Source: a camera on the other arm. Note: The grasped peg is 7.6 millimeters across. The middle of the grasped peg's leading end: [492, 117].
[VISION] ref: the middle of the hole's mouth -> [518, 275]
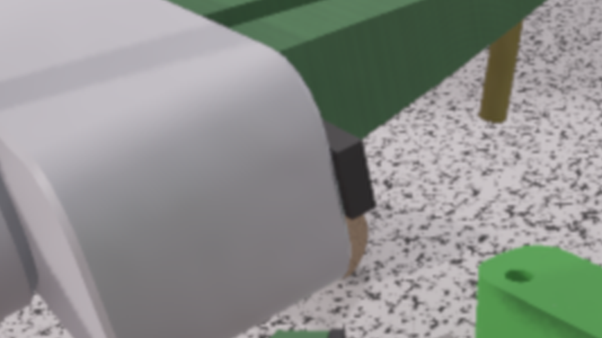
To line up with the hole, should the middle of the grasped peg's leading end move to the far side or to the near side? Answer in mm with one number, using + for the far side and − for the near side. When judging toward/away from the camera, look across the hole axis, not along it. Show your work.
Tip at [492, 117], hole at [518, 275]
Gap along the axis ≈ 50.1 mm
Pushed straight in, it lands at [483, 288]
Its miss has a component of 15.3 px to the near side
Scale that way ≈ 1.62 px/mm
Offset = 15.3 / 1.62 = 9.4 mm
Answer: 9.4

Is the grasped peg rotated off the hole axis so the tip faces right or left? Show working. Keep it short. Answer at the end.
Tip at [492, 117]
20 mm back along its center line: [504, 46]
If it were straight, that would be at [496, 43]
The difference has a component of 7.9 px right
At about 3.93 px/mm, that's 7.9 / 3.93 = 2.0 mm
Its back end leans asin(2.0 / 20) = 6° that way, so its tip points left
Answer: left

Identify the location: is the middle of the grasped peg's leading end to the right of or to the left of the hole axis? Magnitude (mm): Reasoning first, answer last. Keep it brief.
Tip at [492, 117], hole at [518, 275]
Gap along the axis ≈ 50.1 mm
Pushed straight in, it lands at [483, 288]
Its miss has a component of 35.0 px left
Scale that way ≈ 3.55 px/mm
Offset = 35.0 / 3.55 = 9.9 mm
Answer: 9.9 mm left
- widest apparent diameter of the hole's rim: 28 px
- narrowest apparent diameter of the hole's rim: 13 px
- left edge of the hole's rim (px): [504, 274]
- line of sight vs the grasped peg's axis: 68 deg
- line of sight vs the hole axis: 63 deg
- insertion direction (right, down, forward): [-0.05, 0.93, 0.37]
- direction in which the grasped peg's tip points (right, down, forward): [-0.15, 0.89, 0.43]
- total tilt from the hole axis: 7 deg
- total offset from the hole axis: 13.7 mm
